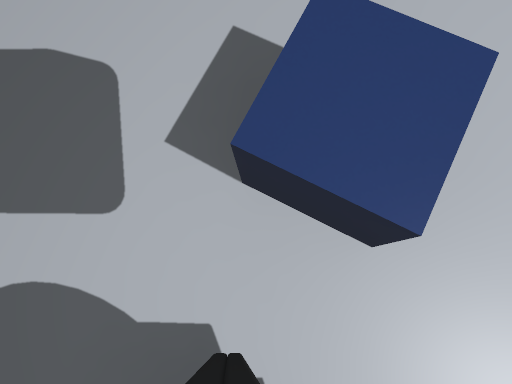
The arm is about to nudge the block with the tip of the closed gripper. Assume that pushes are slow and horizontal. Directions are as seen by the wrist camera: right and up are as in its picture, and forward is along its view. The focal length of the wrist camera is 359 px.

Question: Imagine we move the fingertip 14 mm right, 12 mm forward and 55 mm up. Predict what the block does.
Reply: It slides, and turns clockwise by about 20° (seen from above).

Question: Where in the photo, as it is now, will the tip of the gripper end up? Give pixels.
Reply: (282, 140)

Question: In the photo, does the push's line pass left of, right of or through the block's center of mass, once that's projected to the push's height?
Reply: Left of it
